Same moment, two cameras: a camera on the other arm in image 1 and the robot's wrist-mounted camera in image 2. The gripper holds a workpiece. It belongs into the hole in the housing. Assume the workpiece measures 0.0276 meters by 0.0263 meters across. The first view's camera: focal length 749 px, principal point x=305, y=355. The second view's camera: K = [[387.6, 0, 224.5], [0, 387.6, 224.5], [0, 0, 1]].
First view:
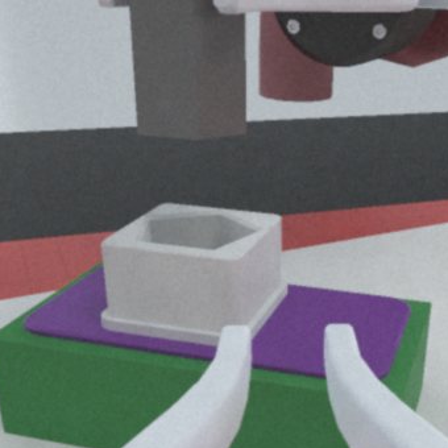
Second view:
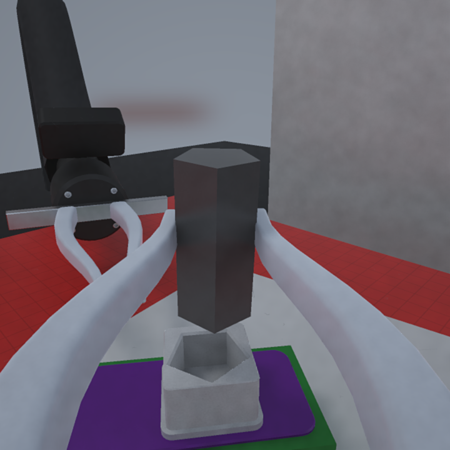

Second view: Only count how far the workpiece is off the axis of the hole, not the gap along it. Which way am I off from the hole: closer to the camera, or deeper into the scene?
Closer to the camera.
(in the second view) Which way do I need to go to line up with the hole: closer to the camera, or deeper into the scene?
Deeper into the scene.
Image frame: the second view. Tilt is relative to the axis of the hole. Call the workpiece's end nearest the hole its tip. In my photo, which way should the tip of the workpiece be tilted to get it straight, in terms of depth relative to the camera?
Toward the camera
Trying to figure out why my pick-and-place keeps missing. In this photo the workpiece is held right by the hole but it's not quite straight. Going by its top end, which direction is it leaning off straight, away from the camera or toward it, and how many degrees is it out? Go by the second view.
Toward the camera, 3.5°
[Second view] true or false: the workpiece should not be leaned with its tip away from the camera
true
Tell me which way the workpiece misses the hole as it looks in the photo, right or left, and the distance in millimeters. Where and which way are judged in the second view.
Right, 3.0 millimeters
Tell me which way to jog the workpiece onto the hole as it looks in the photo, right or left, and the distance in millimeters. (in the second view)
Left, 3.0 millimeters
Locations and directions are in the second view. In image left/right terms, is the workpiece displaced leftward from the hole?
No
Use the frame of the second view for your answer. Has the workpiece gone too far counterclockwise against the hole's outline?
No
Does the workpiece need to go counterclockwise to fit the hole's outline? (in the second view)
Yes
